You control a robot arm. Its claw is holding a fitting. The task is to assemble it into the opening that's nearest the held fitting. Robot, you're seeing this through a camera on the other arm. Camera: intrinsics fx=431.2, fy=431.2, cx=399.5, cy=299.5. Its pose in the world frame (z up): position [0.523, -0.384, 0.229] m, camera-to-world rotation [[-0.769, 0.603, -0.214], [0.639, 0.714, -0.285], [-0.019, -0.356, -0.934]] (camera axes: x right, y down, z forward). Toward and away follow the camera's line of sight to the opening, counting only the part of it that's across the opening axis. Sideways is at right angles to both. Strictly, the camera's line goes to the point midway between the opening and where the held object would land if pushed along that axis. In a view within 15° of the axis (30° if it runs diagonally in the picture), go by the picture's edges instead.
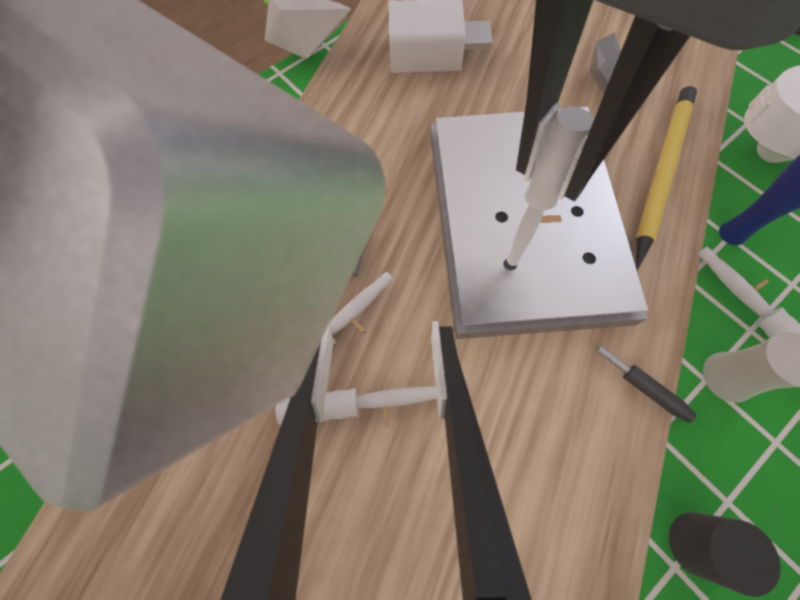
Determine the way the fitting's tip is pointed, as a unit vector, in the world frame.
[0.14, 0.09, -0.99]
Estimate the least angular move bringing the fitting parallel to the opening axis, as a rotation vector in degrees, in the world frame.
[-5, 8, 0]
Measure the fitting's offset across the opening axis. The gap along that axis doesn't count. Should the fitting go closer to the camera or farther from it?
Farther
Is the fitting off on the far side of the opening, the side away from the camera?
No
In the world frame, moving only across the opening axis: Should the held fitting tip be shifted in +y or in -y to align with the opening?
-y
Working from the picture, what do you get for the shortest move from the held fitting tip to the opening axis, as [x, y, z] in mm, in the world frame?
[-1.0, -0.8, 0.0]
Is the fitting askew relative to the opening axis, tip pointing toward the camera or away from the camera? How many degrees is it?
toward, 9 deg
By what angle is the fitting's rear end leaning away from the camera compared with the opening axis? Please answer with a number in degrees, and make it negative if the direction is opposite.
9
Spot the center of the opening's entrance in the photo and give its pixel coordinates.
(510, 264)
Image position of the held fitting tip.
(512, 260)
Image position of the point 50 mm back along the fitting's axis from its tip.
(545, 188)
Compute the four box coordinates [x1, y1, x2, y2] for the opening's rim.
[503, 258, 516, 270]
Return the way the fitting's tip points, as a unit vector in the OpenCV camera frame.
[-0.03, 0.50, 0.87]
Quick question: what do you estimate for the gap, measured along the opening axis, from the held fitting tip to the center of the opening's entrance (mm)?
6.4 mm
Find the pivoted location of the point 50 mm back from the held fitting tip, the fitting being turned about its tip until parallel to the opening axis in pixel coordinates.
(541, 204)
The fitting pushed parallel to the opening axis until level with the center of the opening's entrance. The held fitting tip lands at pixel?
(510, 266)
